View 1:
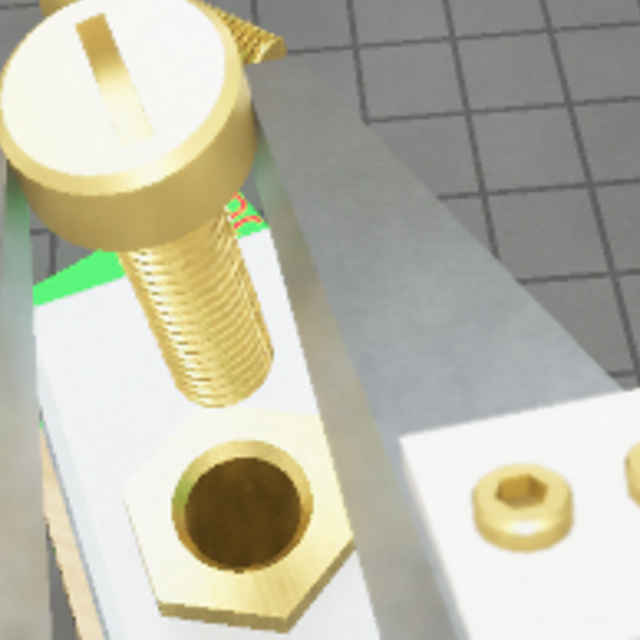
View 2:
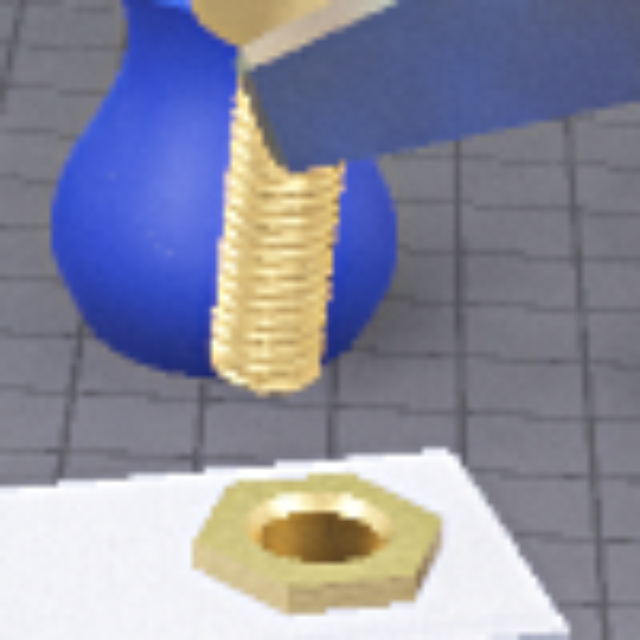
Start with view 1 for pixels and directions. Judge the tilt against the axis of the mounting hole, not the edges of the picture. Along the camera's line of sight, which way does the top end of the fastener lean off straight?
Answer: Toward the camera
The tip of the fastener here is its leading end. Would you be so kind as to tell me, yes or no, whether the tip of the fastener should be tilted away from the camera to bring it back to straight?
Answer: No
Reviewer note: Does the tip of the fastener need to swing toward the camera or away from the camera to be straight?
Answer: The tip needs to swing 5° toward the camera.
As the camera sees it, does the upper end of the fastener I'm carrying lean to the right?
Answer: No
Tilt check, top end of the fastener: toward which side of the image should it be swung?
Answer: Right
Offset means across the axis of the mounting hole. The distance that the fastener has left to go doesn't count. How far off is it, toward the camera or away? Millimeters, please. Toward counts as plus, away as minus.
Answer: -6 mm
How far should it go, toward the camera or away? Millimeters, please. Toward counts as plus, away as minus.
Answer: +6 mm
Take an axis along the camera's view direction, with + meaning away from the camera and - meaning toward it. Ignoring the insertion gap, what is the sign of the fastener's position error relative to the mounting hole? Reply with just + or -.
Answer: +
